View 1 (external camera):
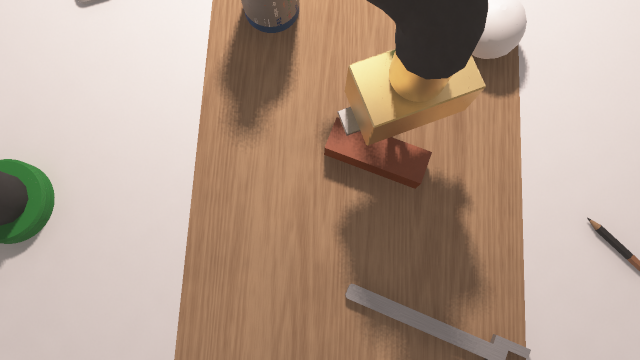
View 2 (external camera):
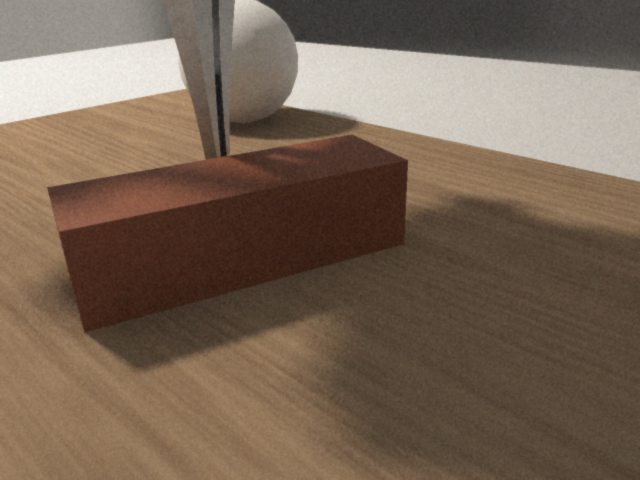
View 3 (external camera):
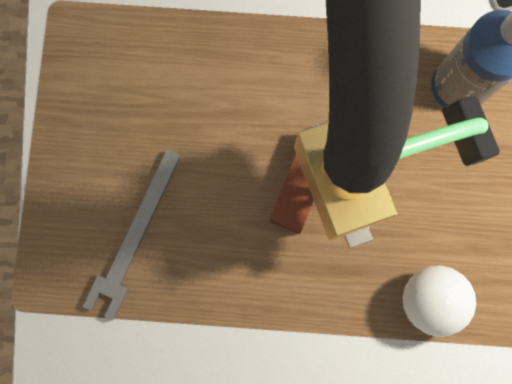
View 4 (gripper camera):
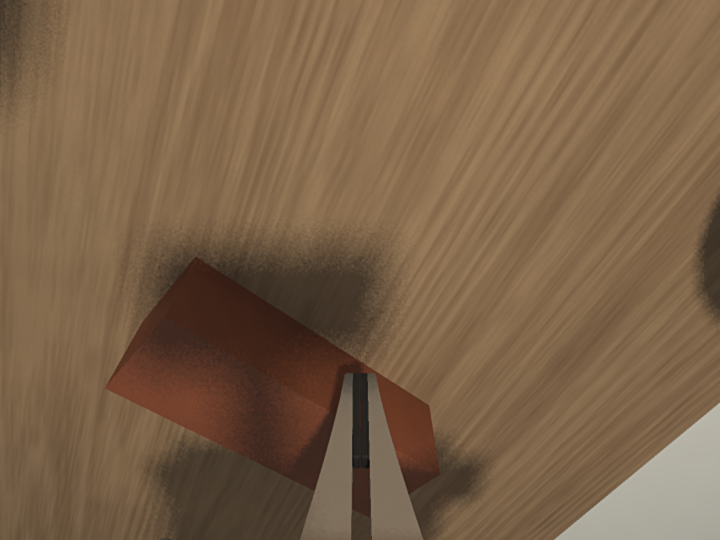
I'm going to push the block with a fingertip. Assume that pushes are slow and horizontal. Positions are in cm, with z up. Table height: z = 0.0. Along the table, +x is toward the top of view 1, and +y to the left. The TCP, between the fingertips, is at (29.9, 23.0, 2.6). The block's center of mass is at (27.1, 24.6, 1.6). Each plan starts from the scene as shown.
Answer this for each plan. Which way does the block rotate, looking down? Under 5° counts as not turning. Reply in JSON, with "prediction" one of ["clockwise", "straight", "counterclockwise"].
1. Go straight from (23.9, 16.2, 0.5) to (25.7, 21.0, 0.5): {"prediction": "straight"}
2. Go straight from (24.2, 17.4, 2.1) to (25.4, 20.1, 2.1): {"prediction": "straight"}
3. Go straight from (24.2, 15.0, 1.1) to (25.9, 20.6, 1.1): {"prediction": "straight"}
